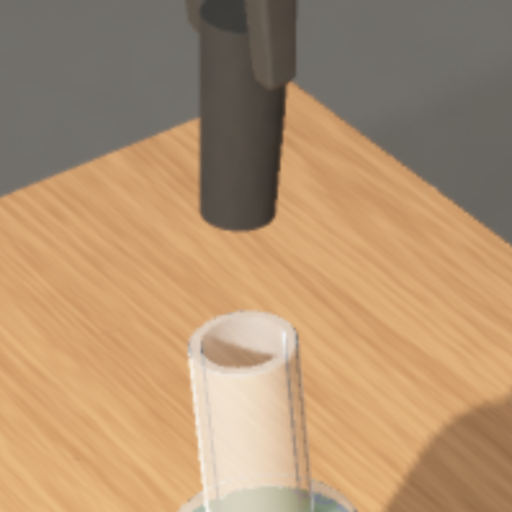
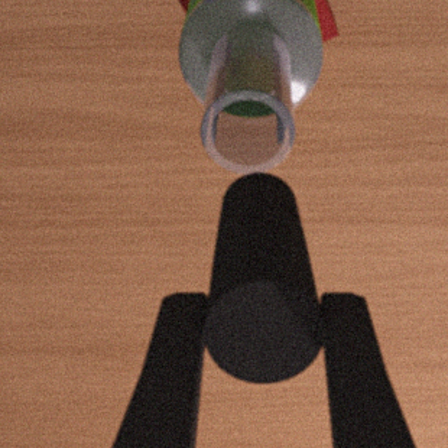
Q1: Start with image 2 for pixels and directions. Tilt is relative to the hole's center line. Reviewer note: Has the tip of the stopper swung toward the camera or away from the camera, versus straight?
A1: The tip has swung 7° away from the camera.
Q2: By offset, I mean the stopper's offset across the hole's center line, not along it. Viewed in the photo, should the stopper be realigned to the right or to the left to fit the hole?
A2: Left
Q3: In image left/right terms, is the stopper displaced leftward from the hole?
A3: No
